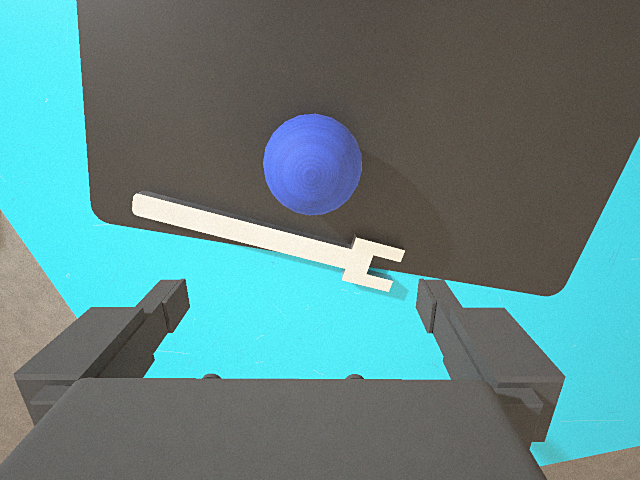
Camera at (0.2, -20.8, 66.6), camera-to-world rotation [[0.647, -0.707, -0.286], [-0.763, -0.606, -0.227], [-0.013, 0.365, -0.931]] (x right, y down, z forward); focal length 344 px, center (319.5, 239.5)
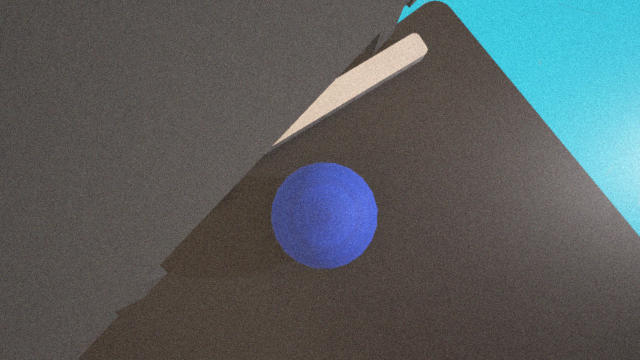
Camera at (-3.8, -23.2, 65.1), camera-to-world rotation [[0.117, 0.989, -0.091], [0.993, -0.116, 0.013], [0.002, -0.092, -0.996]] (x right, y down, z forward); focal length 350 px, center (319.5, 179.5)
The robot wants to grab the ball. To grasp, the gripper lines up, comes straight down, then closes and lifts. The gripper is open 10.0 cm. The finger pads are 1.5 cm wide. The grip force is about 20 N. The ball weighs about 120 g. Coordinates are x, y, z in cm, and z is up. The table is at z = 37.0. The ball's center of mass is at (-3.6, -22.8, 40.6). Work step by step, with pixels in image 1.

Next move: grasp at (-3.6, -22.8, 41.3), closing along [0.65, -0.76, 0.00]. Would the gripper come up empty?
Open fingertips: (244, 166) and (381, 166)
Their height above the table: 4.3 cm
Way in: clear.
The fingers overlap it by 3.0 cm from their tips.
Width at the pads: 7.0 cm
Once gripped, the pads press on it about 10° from head-on.
Weight: about 120 g
Center of mass: (312, 165), 0.1 cm horizontally from the middle of where it's gripped
The pads can hold that.
Answer: No.
